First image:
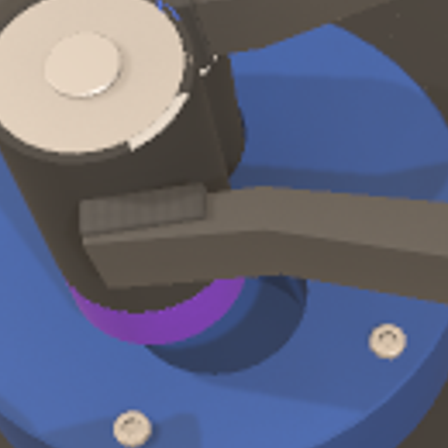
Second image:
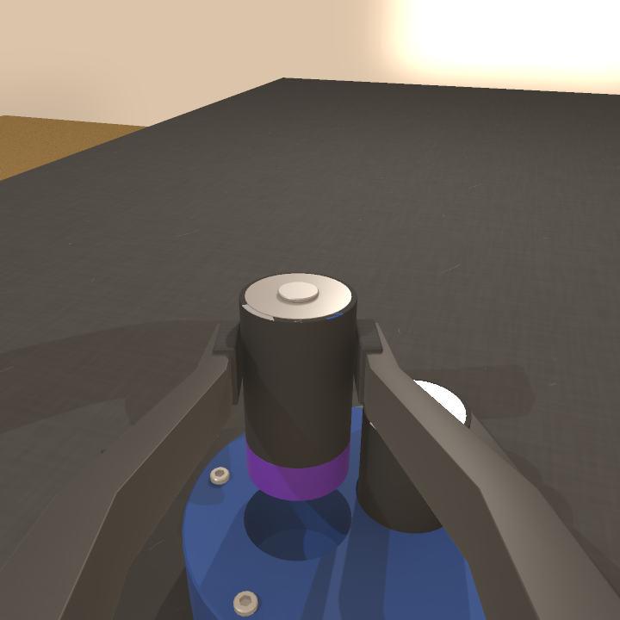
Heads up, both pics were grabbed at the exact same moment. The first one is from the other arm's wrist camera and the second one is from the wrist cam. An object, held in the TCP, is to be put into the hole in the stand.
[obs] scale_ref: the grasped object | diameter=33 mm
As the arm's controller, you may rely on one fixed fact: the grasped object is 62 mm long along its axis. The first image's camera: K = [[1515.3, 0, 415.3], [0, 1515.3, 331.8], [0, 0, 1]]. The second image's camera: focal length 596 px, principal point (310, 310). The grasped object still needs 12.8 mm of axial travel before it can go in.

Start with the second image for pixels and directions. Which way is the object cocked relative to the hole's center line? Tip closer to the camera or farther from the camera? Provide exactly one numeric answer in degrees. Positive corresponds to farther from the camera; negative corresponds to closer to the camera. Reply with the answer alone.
-2

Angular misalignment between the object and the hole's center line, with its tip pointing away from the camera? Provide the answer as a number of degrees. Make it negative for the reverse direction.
-2

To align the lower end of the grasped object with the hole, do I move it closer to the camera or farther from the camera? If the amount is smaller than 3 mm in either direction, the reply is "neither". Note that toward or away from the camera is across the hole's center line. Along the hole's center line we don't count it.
closer

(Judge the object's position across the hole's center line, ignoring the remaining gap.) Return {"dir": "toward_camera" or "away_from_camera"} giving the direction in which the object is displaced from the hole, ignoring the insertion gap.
{"dir": "away_from_camera"}

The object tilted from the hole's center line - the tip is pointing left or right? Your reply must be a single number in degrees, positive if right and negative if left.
0
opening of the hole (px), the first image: (218, 293)
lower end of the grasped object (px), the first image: (159, 265)
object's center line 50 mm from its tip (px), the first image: (100, 110)
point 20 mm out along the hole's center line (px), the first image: (205, 241)
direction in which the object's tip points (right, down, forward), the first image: [0.03, 0.44, 0.90]
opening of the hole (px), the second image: (297, 515)
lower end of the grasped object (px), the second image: (298, 464)
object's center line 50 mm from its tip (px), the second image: (298, 328)
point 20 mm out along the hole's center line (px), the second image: (297, 468)
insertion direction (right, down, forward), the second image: [0.00, 0.88, 0.48]
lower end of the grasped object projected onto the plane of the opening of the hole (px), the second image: (298, 493)
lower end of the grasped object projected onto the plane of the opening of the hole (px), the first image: (168, 297)
